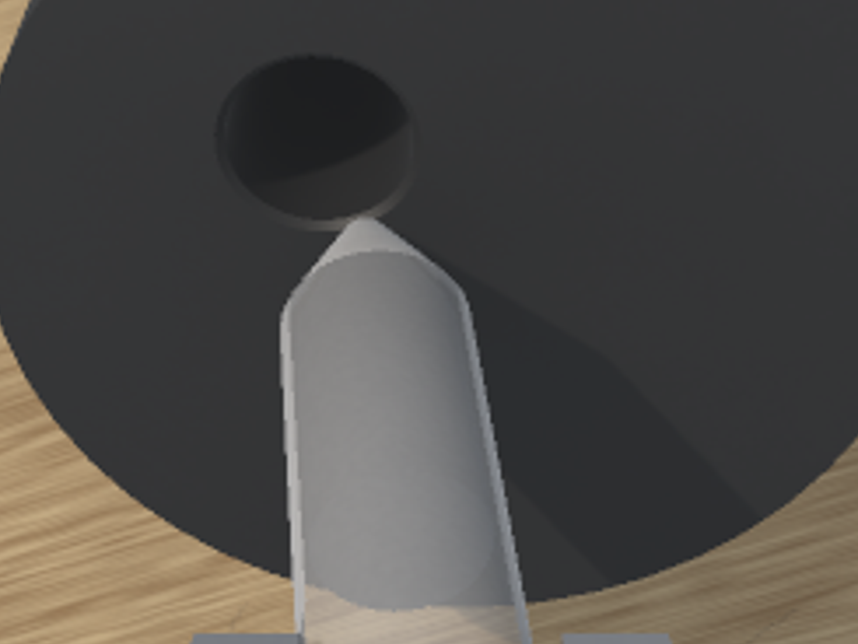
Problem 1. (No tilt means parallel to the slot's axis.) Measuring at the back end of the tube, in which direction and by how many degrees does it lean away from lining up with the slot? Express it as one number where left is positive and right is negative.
-6°
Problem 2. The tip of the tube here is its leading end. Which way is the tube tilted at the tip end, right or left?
Left
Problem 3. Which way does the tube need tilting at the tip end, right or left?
Right
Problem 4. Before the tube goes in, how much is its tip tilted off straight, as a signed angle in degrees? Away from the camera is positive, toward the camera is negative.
+2°
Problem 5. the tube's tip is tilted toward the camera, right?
no
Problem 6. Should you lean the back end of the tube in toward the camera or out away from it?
away
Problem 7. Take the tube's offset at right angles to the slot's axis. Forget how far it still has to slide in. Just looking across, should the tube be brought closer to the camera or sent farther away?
closer
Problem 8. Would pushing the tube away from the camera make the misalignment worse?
Yes
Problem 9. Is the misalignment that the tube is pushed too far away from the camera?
Yes
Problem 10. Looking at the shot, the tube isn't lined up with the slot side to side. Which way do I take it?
Left
